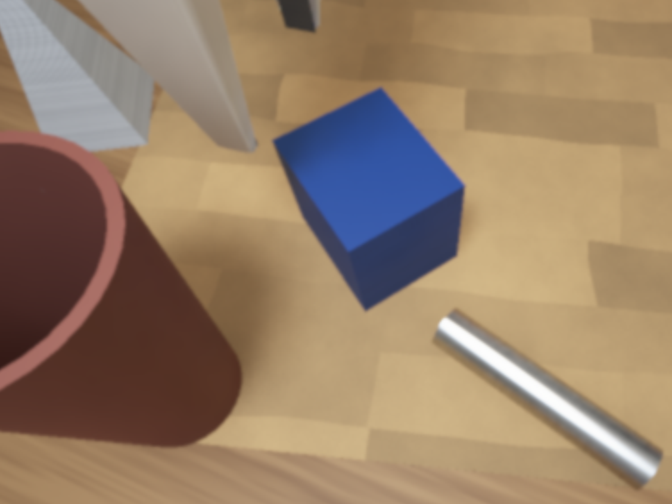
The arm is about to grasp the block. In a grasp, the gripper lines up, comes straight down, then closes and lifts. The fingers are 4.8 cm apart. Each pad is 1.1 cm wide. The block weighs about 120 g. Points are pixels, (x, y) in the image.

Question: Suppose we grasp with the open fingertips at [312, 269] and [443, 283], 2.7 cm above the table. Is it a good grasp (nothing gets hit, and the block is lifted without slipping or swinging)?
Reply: No
